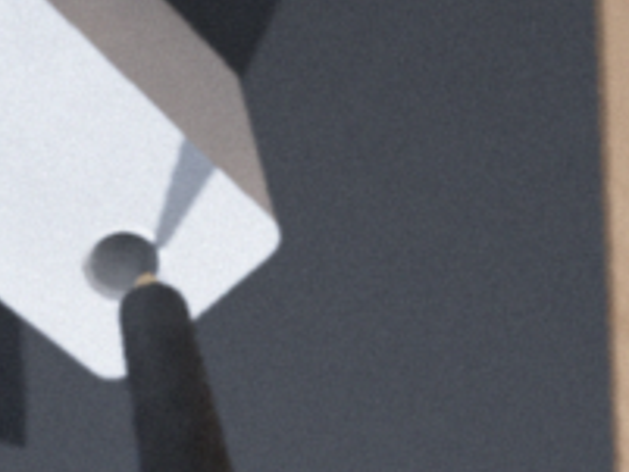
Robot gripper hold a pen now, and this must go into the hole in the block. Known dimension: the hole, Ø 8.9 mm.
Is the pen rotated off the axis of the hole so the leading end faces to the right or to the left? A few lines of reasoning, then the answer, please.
Leading end at (145, 273)
30 mm back along its center line: (170, 396)
If it were straight, that would be at (152, 417)
The difference has a component of 18.1 px to the right
At about 9.76 px/mm, that's 18.1 / 9.76 = 1.9 mm
Its tail end leans asin(1.9 / 30) = 4° that way, so its leading end points to the left
So: Left
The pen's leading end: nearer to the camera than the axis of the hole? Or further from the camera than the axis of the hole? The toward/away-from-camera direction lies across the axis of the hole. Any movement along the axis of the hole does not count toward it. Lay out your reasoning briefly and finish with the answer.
Leading end at (145, 273), hole at (125, 265)
Gap along the axis ≈ 0.2 mm
Pushed straight in, it lands at (145, 273)
Its miss has a component of 7.8 px further from the camera
Scale that way ≈ 6.98 px/mm
Offset = 7.8 / 6.98 = 1.1 mm
So: Further
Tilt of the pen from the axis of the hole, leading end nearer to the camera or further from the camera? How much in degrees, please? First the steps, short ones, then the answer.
If it were straight, the pen would be seen about 30° from end-on
It's seen about 25° from end-on
Its tail end leans 30 - 25 = 5° nearer to the camera, so its leading end points further from the camera
So: Further, 5°
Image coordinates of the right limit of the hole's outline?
(160, 264)
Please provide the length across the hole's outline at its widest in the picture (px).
72 px
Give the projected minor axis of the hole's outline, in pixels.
62 px
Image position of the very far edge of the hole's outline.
(126, 296)
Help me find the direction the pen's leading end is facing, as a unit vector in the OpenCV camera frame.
[-0.17, -0.50, 0.85]
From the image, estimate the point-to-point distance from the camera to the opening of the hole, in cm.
13.9 cm
